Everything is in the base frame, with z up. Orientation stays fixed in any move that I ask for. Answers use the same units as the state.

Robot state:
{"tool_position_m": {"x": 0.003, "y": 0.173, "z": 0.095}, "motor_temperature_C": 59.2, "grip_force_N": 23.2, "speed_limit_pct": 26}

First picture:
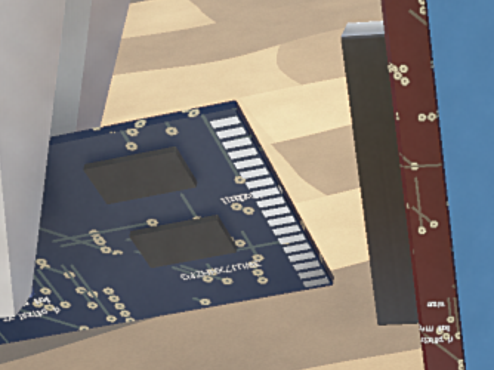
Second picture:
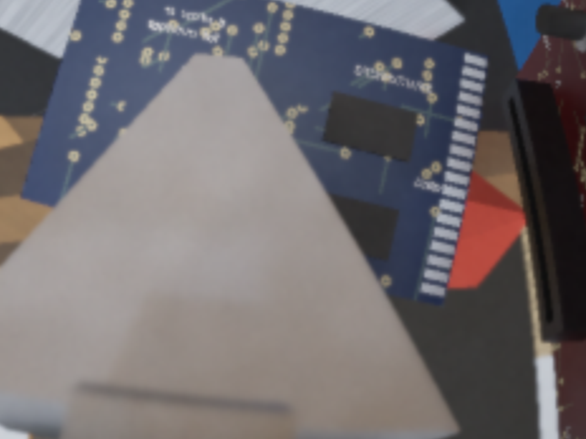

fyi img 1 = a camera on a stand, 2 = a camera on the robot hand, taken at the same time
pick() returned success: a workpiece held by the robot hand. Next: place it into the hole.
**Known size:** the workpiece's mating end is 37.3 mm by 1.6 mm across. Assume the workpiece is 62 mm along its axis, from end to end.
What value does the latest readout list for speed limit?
26%
